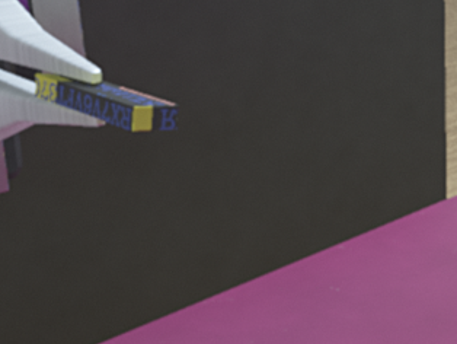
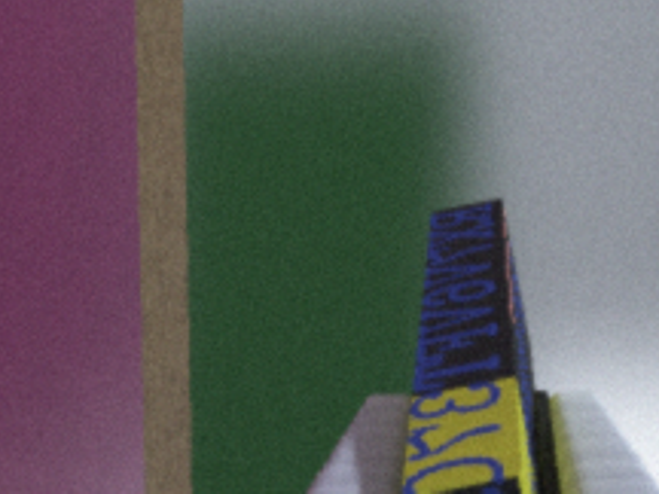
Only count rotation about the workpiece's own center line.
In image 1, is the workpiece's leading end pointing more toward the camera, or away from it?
Toward
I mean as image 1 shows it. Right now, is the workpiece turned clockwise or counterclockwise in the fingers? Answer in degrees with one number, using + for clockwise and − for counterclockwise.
10.1
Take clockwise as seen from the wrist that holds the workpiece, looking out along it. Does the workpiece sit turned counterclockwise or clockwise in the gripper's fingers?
Counterclockwise
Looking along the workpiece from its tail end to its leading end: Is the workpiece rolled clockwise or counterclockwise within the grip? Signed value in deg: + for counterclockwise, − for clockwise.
10.1
